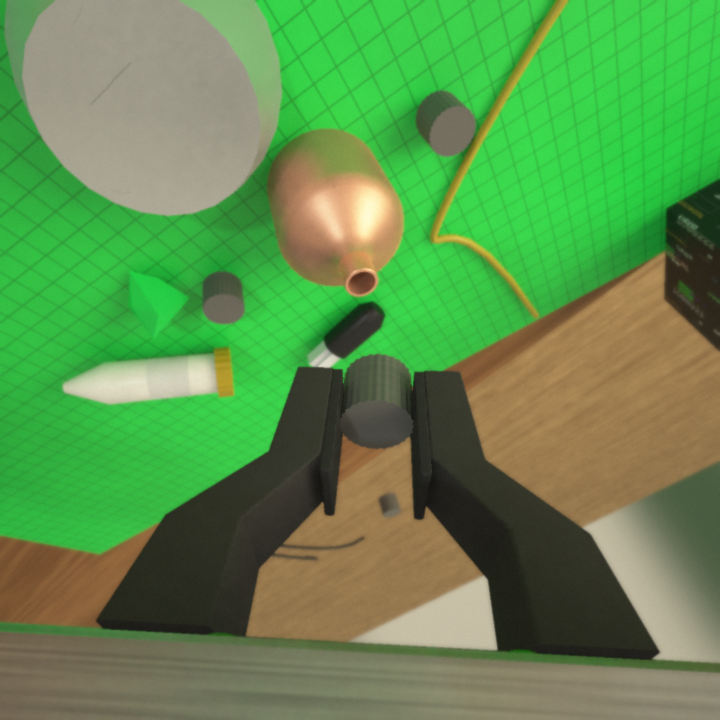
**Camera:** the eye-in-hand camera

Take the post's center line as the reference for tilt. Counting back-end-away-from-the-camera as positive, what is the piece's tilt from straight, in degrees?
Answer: -12 degrees

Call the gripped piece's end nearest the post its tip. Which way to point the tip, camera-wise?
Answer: Toward the camera.

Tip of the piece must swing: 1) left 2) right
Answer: 1

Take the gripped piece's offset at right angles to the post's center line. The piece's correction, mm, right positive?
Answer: 5.2 mm

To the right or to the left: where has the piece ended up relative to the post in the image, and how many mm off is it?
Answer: To the left, 5.2 mm

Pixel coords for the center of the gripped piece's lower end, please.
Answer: (377, 379)

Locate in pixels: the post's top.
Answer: (361, 283)

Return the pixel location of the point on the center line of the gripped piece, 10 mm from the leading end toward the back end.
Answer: (376, 407)

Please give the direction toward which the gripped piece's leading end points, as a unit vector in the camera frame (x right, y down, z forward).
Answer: [0.05, -0.66, 0.75]

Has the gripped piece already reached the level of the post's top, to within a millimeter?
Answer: no

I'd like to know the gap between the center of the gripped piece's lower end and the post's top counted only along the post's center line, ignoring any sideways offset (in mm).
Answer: 37.7 mm

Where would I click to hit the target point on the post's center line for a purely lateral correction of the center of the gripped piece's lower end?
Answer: (396, 372)

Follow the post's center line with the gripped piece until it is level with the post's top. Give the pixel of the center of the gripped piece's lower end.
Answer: (346, 288)

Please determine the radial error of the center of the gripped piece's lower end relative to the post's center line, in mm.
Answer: 5.2 mm
